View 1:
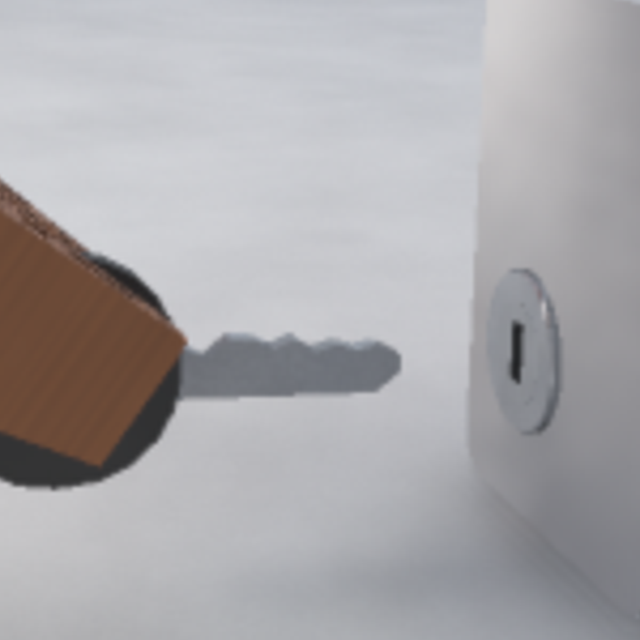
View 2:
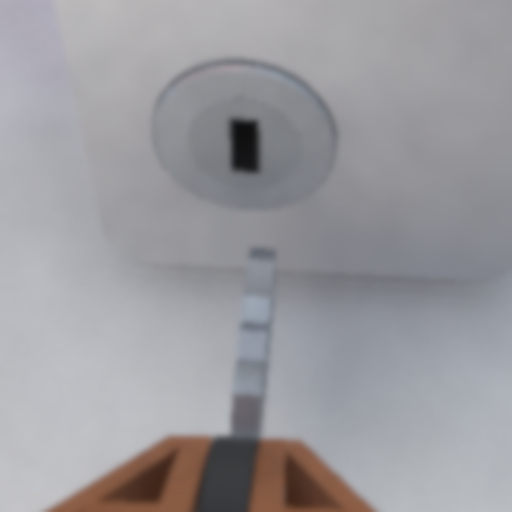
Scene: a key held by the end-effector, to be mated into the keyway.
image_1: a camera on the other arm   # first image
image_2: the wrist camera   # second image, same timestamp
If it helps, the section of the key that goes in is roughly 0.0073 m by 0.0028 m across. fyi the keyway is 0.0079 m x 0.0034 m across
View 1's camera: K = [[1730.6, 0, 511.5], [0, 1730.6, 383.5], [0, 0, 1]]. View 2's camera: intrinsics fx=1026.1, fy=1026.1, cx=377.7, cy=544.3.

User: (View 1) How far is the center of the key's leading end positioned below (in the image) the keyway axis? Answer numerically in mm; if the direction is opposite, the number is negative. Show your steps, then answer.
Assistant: Leading end at (397, 360), keyway at (517, 352)
Gap along the axis ≈ 17.2 mm
Pushed straight in, it lands at (526, 349)
Its miss has a component of 1.5 px toward the top of the picture
Scale that way ≈ 7.87 px/mm
Offset = 1.5 / 7.87 = 0.2 mm
Answer: -0.2
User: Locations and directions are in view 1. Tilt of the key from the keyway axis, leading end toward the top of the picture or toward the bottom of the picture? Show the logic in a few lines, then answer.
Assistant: Leading end at (397, 360)
20 mm back along its center line: (236, 365)
If it were straight, that would be at (237, 372)
The difference has a component of 8.0 px toward the top of the picture
At about 8.48 px/mm, that's 8.0 / 8.48 = 0.9 mm
Its rear end leans asin(0.9 / 20) = 3° that way, so its leading end points toward the bottom of the picture
Answer: Down
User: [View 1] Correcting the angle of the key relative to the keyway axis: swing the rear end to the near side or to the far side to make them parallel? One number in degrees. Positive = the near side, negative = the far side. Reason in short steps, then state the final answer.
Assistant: Leading end at (397, 360)
20 mm back along its center line: (236, 365)
If it were straight, that would be at (237, 372)
The difference has a component of 0.9 px to the far side
At about 2.07 px/mm, that's 0.9 / 2.07 = 0.4 mm
Its rear end leans asin(0.4 / 20) = 1° that way, so its leading end points to the near side
Answer: +1
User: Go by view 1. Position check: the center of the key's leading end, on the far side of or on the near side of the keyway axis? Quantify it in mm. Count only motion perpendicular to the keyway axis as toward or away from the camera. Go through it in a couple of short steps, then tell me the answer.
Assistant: View 1: leading end at (397, 360), keyway at (517, 352)
View 2: leading end at (263, 255), keyway at (244, 146)
Let g be the gap along the axis, d the offset away from view 1's camera, and s the offset downward in view 1
s ≈ -0.2 mm
In view 1 it looks 14.7 mm out along the axis: 0.92 g + 0.39 d = 14.7
In view 2 it looks 2.7 mm across the axis (right is positive): -0.92 d + 0.4 s = 2.7
Solving: g = 17.3 mm, d = -3.0 mm
Answer: Near side, 3.0 mm
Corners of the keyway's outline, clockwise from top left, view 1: (513, 318), (524, 326), (520, 385), (510, 377)
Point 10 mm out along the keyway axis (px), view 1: (444, 357)
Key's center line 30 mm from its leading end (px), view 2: (239, 493)
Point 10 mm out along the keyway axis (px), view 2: (240, 211)
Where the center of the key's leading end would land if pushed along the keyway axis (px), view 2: (269, 139)
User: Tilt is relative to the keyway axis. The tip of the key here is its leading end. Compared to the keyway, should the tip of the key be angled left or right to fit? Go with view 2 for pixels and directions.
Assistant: Left.
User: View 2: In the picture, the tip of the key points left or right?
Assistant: right
